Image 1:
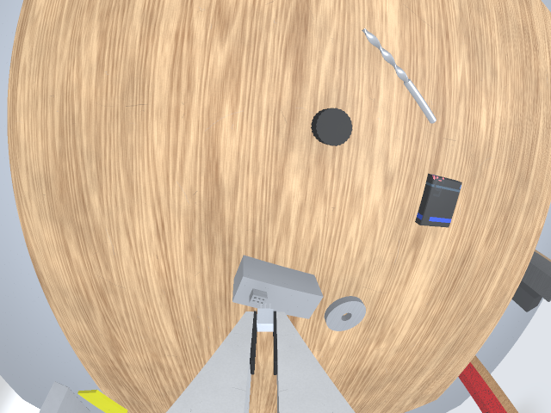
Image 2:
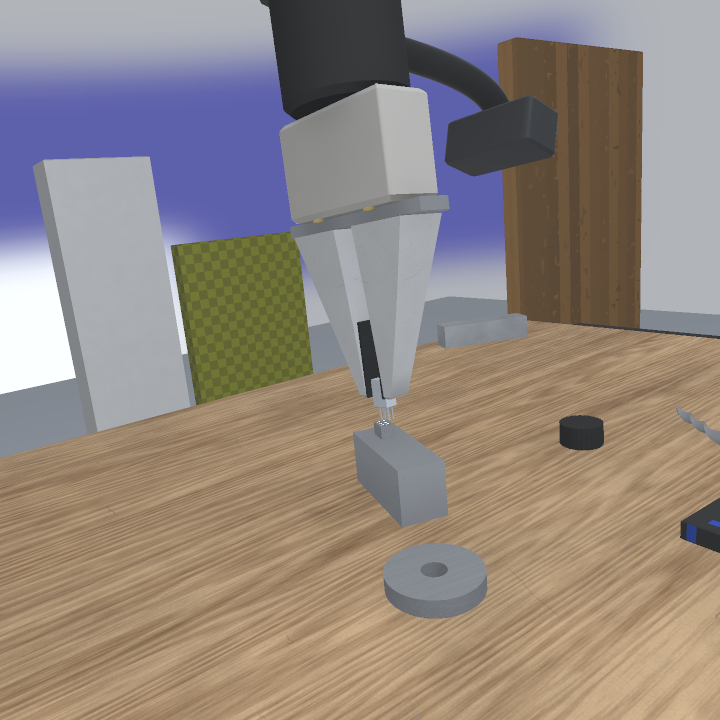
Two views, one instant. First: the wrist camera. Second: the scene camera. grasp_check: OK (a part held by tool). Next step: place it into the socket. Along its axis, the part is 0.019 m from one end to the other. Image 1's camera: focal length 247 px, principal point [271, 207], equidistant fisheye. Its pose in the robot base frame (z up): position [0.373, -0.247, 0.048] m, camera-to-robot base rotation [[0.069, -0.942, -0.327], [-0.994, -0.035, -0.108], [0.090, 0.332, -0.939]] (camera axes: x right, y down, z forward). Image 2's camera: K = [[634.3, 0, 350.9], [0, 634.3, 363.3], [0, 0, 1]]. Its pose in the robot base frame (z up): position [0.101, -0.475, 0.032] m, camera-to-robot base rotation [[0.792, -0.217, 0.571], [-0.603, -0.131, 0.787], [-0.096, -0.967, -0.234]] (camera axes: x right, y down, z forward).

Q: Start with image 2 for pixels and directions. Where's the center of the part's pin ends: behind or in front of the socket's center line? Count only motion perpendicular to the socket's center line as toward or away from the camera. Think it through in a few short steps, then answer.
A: Image 2: leading end at [387, 418], socket at [383, 423]
Image 1: leading end at [265, 305], socket at [258, 300]
Let g be the gap along the axis, d the offset away from image 2's camera, and s the offset to the right in image 2
s ≈ 1.7 mm
In image 2 it looks 1.7 mm out along the axis: 0.94 g + 0.33 d = 1.7
In image 1 it looks 3.2 mm out along the axis: 0.66 g - 0.52 d - 0.54 s = 3.2
Solving: g = 3.2 mm, d = -3.9 mm
Answer: in front
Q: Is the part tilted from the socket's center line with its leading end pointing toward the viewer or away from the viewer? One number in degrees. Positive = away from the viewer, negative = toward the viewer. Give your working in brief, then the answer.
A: If it were straight, the part would be seen about 71° from end-on
It's seen about 76° from end-on
Its rear end leans 76 - 71 = 5° away from the viewer, so its leading end points toward the viewer
Answer: -5
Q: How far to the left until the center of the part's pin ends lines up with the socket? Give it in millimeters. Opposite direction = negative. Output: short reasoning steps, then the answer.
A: Leading end at [387, 418], socket at [383, 423]
Gap along the axis ≈ 3.2 mm
Pushed straight in, it lands at [387, 425]
Its miss has a component of 3.6 px to the right
Scale that way ≈ 2.17 px/mm
Offset = 3.6 / 2.17 = 1.7 mm
Answer: 1.7
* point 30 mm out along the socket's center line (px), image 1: [261, 338]
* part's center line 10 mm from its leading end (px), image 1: [265, 316]
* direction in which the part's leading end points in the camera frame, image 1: [0.00, -0.30, 0.95]
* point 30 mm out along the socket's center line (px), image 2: [378, 360]
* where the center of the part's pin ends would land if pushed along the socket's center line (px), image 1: [265, 301]
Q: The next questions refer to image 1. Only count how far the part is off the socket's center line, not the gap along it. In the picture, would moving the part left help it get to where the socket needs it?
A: Yes
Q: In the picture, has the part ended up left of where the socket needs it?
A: No
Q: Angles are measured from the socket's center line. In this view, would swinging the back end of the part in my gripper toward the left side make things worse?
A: Yes
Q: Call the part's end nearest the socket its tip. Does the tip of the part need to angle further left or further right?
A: Further left
